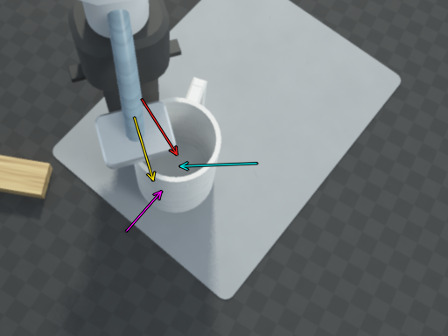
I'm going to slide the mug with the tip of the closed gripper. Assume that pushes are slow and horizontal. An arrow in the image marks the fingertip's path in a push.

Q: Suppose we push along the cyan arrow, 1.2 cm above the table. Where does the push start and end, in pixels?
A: From (256, 163) to (180, 166)

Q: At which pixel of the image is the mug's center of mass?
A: (177, 154)

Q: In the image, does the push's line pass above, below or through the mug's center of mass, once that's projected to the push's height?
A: Through it

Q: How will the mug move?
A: It slides along with almost no turn.
